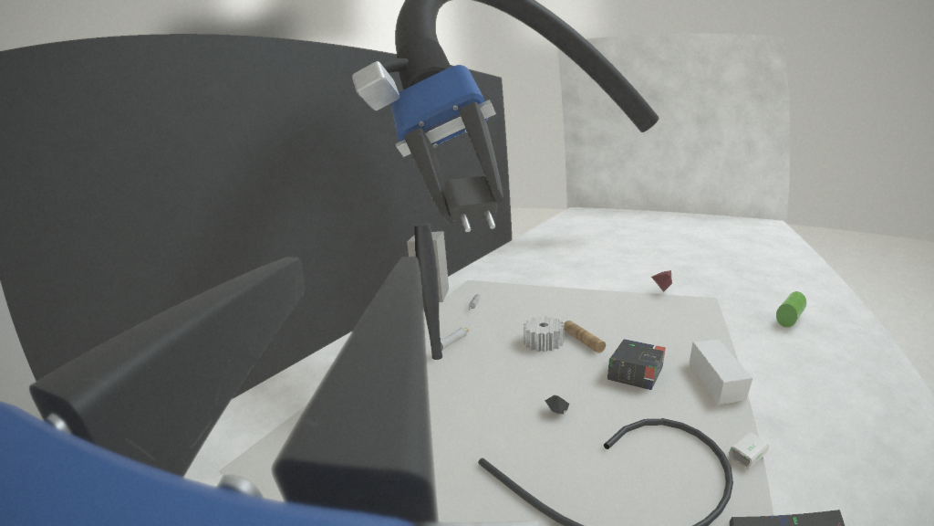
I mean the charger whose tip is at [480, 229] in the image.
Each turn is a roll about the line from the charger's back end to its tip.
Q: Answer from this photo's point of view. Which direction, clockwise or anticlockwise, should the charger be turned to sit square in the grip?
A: anticlockwise
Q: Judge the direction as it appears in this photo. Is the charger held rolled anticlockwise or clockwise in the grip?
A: clockwise
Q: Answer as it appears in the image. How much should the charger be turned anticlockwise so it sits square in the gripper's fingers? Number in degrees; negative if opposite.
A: 27
